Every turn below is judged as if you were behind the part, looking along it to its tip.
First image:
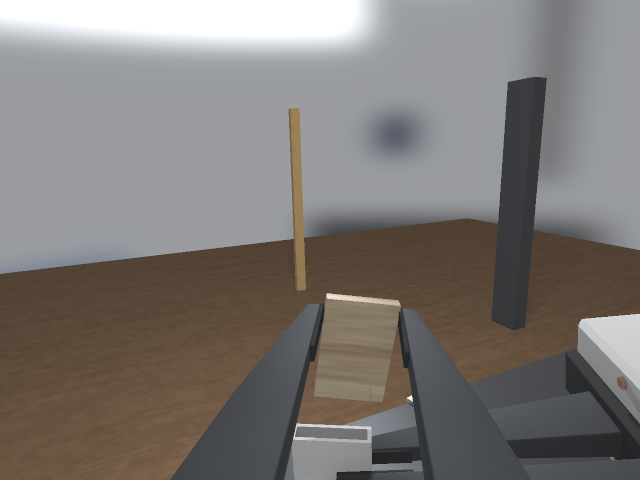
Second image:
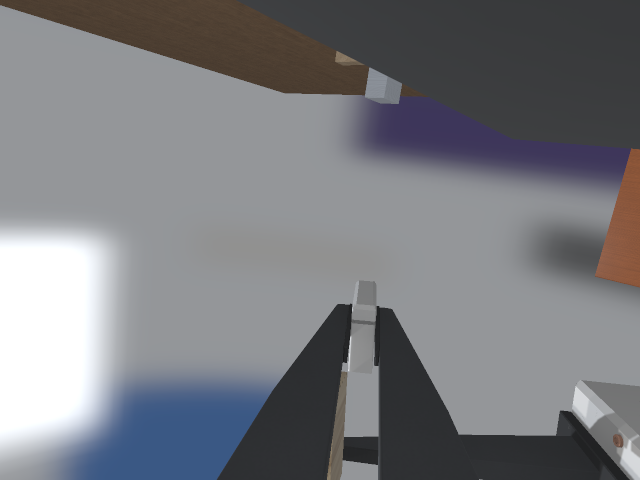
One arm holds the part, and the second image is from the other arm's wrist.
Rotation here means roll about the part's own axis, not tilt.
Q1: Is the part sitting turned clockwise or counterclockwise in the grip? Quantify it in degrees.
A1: 6° counterclockwise

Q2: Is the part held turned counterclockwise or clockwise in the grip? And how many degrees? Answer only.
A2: 6° counterclockwise

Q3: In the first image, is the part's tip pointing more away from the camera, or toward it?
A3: Away
